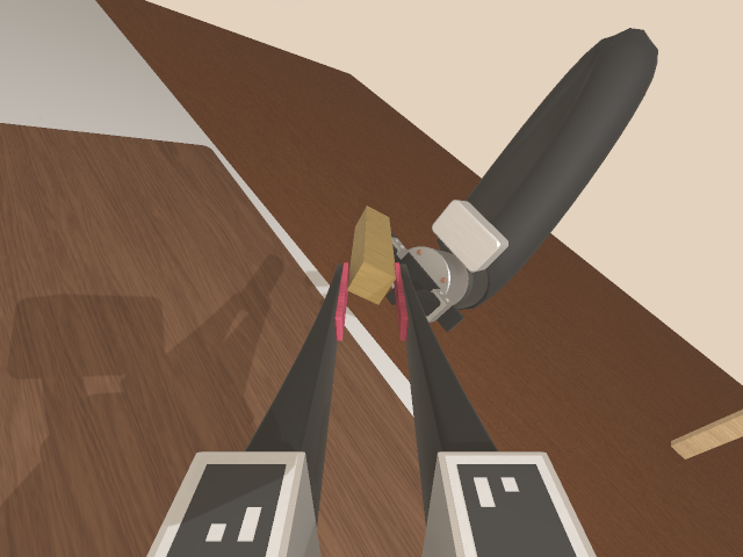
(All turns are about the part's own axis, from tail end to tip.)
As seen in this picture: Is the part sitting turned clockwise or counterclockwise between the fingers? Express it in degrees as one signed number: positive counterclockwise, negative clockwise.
-28.4
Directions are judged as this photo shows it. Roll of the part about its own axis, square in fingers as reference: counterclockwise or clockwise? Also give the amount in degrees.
clockwise, 28.4°
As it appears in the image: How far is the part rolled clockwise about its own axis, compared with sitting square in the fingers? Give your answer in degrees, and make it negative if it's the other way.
28.4
